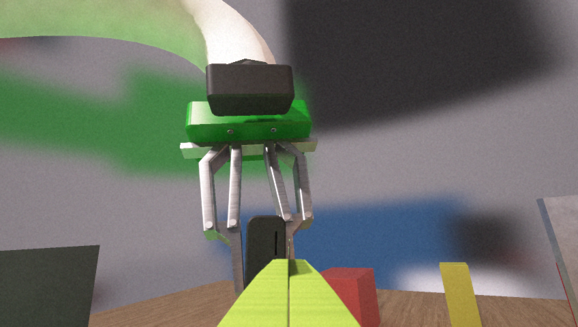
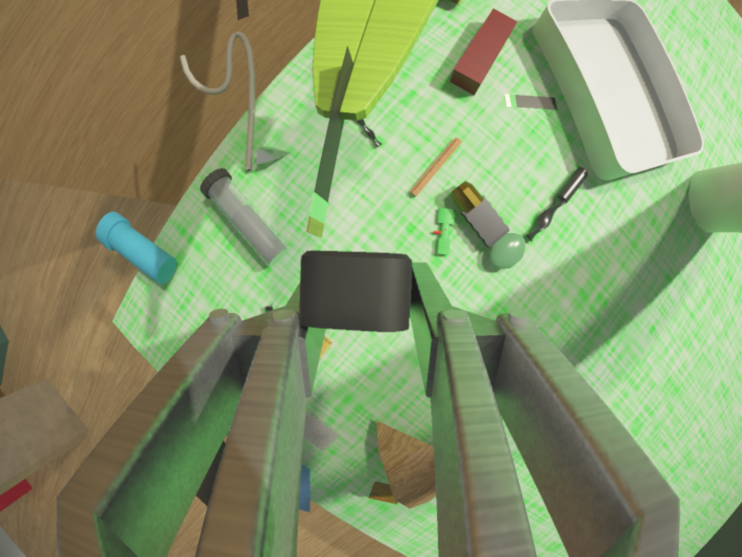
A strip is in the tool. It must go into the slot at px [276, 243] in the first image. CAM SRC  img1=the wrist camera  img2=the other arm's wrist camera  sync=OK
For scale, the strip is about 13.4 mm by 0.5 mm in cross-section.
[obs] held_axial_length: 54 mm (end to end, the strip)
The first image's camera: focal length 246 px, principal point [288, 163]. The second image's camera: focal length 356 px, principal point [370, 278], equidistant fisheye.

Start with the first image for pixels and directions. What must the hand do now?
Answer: Swing the strip's back end 7 deg right, pivoting on its tip. Move the strip 7 mm left and 4 mm up in the image. Then guide it straight in.
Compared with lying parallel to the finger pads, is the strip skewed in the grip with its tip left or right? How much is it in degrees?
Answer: 0 deg
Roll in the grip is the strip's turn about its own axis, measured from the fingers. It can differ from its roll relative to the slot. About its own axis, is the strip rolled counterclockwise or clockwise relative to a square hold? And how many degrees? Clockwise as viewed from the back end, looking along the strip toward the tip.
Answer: Clockwise, 1 deg
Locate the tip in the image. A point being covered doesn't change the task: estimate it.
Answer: [289, 250]
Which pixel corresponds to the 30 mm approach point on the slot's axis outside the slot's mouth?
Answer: [281, 249]
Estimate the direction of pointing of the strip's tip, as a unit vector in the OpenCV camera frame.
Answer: [0.00, 0.21, 0.98]
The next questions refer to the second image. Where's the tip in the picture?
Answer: [314, 235]
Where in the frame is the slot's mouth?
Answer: [338, 253]
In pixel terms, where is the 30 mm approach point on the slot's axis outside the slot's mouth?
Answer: [344, 139]
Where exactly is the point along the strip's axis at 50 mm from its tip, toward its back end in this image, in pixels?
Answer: [349, 69]
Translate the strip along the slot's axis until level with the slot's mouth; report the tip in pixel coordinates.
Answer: [313, 253]
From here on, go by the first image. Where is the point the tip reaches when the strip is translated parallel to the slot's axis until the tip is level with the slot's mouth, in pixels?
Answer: [288, 249]
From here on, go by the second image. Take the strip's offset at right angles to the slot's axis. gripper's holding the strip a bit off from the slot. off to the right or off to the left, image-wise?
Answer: to the left
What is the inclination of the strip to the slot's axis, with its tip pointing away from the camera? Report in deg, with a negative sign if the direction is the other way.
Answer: +1
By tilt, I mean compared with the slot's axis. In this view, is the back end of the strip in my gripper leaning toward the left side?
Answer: No
